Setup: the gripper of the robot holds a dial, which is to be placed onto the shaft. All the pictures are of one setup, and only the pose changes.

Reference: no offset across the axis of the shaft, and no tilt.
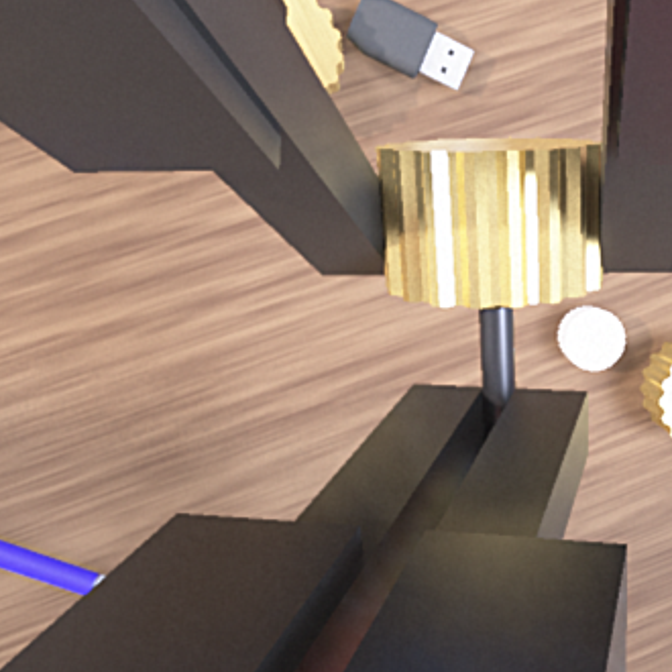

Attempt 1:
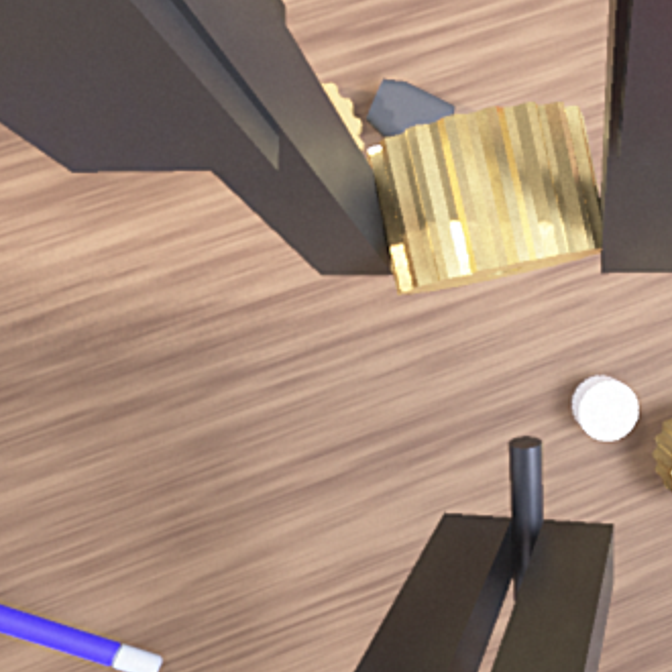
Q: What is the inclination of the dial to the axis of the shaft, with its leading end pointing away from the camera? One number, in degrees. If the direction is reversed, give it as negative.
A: -14
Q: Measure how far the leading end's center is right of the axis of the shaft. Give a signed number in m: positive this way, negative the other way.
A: -0.0024
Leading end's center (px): (504,271)
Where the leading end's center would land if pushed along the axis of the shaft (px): (510,438)
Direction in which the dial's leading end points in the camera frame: [0.21, 0.97, 0.07]

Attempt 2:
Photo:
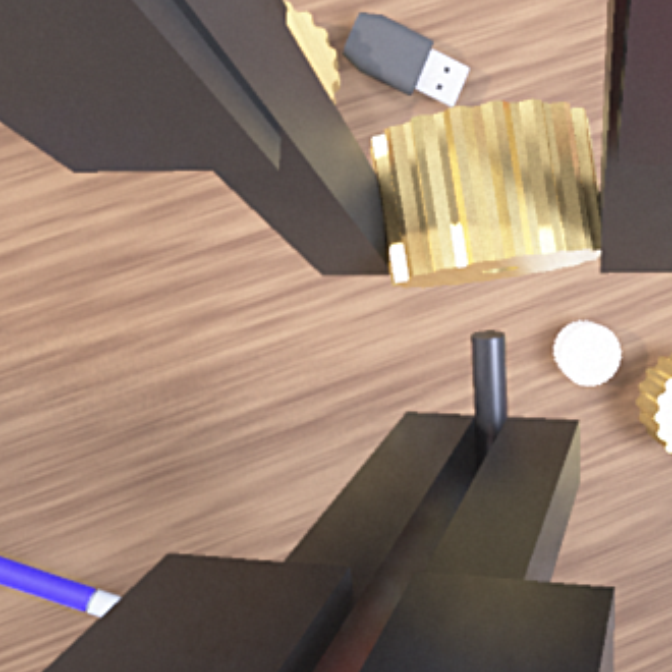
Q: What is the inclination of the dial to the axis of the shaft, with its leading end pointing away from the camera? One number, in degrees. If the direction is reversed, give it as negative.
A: -16
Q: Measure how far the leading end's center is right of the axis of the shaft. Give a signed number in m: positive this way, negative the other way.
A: 0.0025
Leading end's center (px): (501,269)
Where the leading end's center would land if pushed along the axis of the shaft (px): (503,335)
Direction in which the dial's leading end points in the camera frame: [0.15, 0.99, 0.03]

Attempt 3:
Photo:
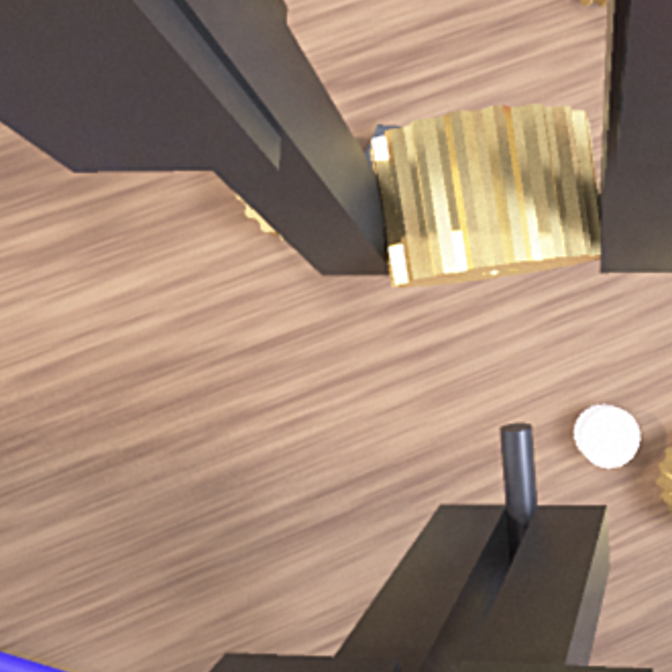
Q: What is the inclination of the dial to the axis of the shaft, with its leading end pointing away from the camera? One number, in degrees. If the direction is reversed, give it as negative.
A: -9
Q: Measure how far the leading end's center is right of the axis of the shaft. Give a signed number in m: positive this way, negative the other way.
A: -0.0006
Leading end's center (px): (500,271)
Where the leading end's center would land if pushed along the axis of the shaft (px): (513,435)
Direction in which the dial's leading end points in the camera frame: [0.15, 0.99, 0.06]

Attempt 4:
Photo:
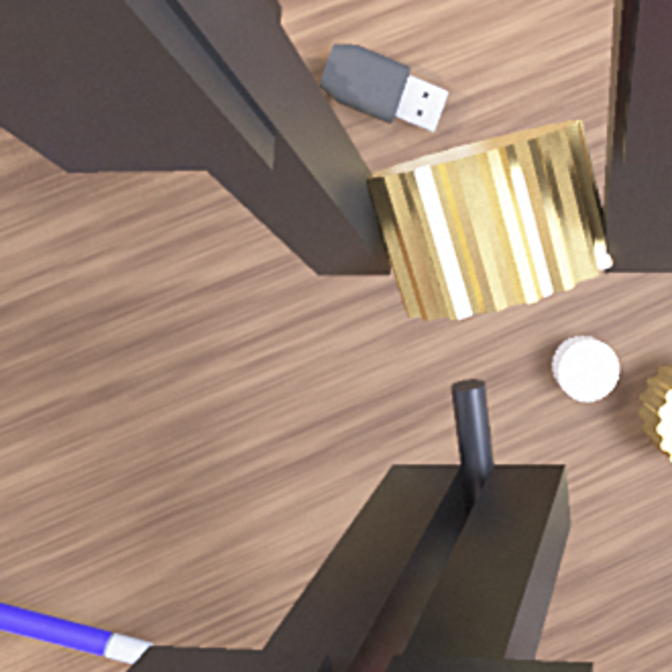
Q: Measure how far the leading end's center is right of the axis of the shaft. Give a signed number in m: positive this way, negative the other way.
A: 0.0082
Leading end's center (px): (509,283)
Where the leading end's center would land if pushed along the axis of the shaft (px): (518,372)
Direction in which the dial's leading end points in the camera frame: [0.24, 0.92, 0.31]

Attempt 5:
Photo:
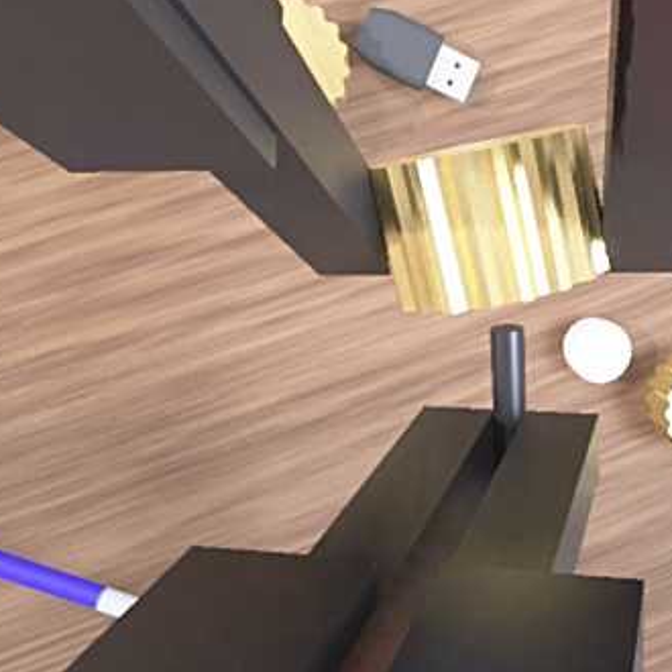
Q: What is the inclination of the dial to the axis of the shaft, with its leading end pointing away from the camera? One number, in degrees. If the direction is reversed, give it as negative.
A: -1
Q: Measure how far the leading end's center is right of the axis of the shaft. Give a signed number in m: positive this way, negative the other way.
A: 0.0000
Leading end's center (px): (505,282)
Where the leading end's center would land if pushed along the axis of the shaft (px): (507,326)
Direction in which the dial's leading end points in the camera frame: [0.19, 0.94, 0.29]

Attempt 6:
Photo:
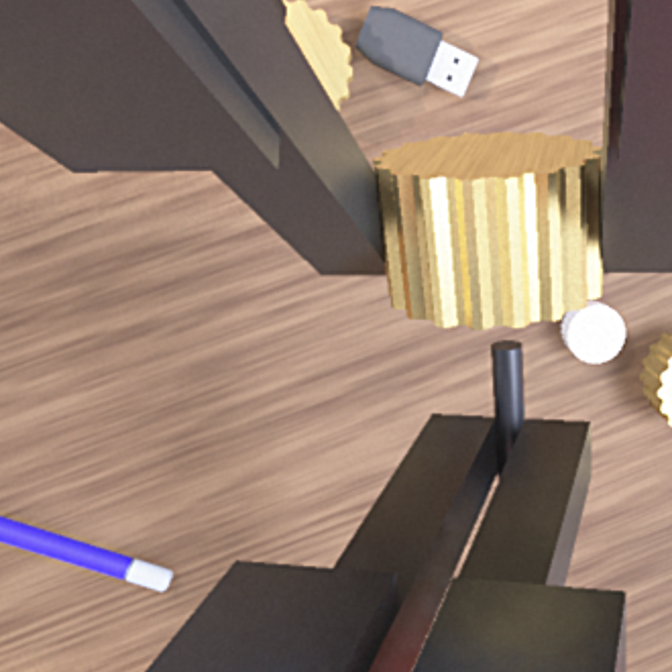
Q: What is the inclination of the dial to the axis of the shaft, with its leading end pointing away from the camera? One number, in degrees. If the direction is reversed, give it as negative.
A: 4
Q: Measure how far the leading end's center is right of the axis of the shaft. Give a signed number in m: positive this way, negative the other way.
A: -0.0012
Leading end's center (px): (496,288)
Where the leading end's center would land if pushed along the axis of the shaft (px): (500,365)
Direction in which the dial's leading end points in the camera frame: [0.03, 0.90, 0.43]

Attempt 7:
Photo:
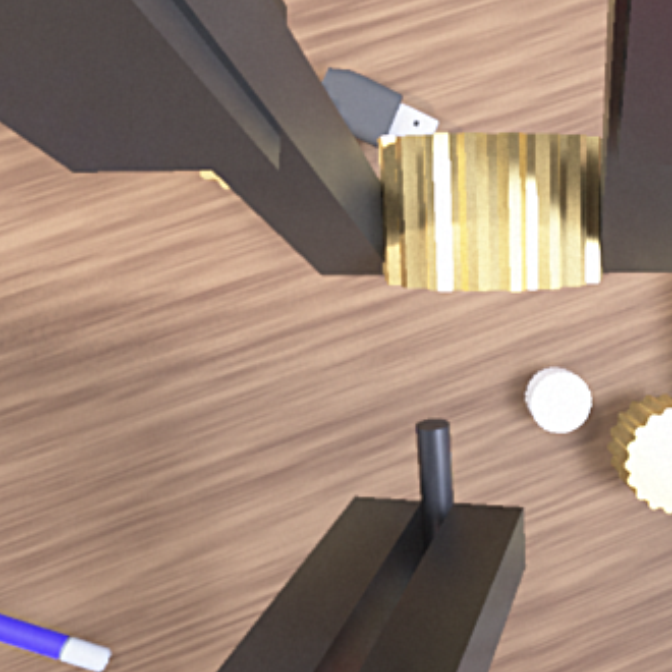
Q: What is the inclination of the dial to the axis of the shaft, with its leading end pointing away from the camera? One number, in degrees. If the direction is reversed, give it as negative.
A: -5
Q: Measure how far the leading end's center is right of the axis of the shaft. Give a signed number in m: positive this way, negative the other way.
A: 0.0109
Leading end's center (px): (494,278)
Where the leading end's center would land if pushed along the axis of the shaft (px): (499,417)
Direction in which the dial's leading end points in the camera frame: [0.01, 0.98, 0.21]
